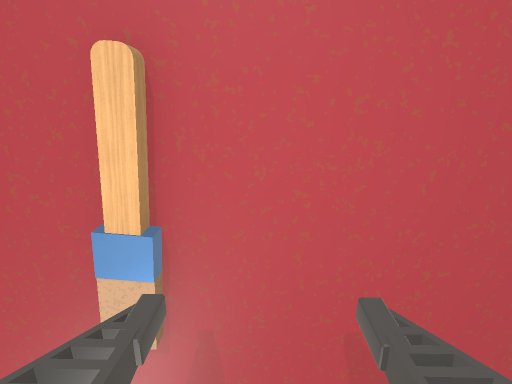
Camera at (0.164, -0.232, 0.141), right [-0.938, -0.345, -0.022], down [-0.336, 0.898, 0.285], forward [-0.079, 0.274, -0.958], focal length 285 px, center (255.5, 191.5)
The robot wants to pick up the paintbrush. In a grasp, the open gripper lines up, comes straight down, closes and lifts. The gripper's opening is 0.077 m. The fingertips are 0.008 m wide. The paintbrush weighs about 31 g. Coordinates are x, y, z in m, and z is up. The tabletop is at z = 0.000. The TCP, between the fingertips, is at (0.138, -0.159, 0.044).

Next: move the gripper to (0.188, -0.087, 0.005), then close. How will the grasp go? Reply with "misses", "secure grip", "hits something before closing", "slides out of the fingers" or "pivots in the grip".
secure grip
